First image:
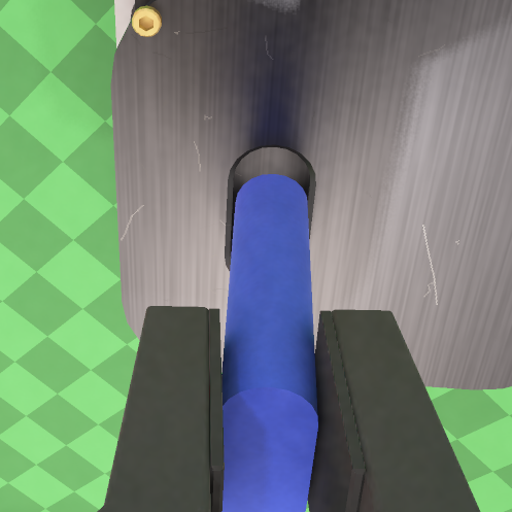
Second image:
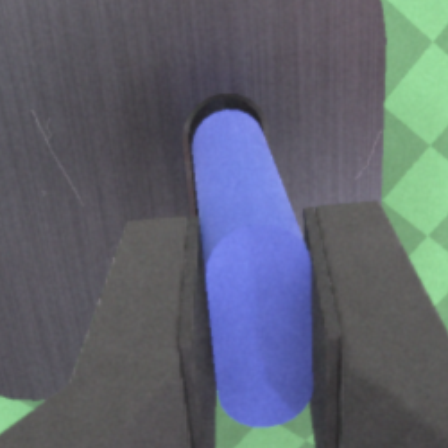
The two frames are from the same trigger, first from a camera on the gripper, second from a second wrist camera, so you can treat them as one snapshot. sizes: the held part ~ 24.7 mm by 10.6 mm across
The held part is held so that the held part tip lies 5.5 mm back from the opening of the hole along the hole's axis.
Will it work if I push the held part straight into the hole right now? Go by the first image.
Yes. It's lined up and straight, so guide it straight in.
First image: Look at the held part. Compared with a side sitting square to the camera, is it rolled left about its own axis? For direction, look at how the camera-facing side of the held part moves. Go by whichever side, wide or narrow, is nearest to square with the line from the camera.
No
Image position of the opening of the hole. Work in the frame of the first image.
(268, 221)
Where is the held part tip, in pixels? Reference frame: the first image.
(268, 243)
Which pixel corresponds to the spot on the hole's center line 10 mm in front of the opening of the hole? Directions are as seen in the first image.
(267, 259)
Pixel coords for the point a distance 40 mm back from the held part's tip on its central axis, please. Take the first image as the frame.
(264, 447)
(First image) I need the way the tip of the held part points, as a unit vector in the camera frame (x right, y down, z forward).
[0.09, -0.59, 0.81]
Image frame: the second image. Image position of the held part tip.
(231, 192)
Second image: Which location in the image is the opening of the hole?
(229, 182)
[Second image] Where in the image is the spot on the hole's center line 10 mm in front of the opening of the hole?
(234, 205)
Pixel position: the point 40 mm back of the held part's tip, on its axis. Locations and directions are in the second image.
(259, 321)
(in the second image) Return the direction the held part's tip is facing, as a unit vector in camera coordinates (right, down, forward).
[-0.01, -0.54, 0.84]
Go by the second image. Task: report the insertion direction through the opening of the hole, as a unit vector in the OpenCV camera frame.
[0.00, -0.53, 0.85]
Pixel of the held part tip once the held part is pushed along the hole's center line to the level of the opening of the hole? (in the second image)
(229, 180)
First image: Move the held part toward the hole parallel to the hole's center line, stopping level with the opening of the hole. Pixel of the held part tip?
(268, 223)
